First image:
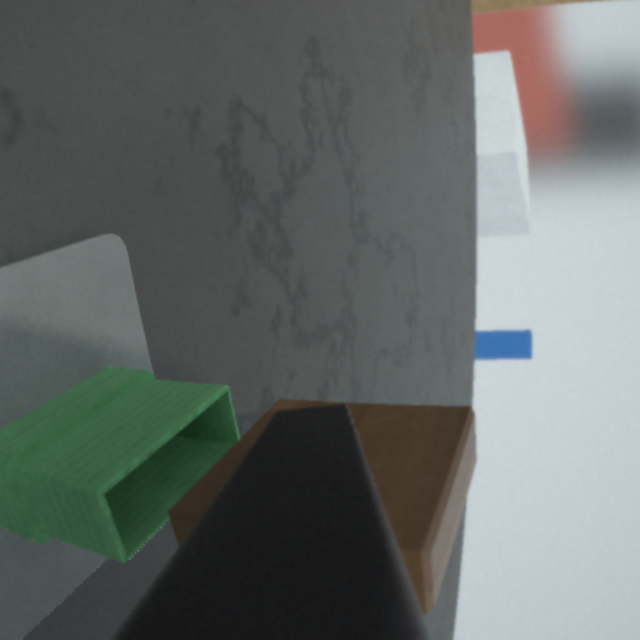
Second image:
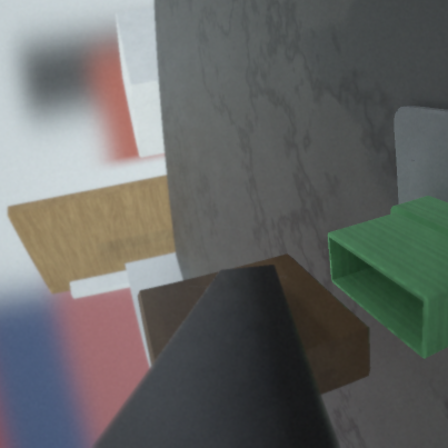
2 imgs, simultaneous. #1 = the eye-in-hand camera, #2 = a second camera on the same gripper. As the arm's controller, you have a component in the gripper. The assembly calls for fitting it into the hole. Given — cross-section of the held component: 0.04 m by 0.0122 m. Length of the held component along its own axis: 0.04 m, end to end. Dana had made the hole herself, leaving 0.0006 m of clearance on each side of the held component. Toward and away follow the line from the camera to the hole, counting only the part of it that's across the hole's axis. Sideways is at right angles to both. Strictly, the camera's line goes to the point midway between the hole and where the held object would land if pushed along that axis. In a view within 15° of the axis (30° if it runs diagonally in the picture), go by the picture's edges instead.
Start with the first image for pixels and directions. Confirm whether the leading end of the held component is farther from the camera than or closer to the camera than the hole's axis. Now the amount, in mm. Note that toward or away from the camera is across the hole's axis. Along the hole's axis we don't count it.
1 mm closer
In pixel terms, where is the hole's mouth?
(181, 466)
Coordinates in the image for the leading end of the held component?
(233, 475)
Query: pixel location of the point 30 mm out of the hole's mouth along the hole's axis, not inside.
(327, 486)
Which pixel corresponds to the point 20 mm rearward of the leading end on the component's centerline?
(336, 488)
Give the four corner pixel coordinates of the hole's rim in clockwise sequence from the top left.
(104, 494), (227, 390), (239, 444), (127, 556)
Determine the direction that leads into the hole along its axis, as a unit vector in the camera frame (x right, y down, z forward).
[-0.93, 0.05, 0.36]
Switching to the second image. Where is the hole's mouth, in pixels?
(370, 289)
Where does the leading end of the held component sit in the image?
(326, 306)
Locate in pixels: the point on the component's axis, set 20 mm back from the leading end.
(243, 332)
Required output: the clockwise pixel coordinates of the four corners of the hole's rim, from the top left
(328, 236), (423, 301), (421, 354), (332, 280)
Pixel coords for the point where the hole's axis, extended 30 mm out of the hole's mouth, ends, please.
(250, 328)
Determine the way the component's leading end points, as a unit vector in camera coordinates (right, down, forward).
[0.93, -0.18, 0.31]
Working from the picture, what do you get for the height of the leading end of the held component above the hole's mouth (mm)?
12
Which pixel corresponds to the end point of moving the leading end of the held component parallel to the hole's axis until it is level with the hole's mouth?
(371, 290)
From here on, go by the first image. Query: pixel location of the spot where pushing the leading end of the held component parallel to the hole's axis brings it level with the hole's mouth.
(179, 467)
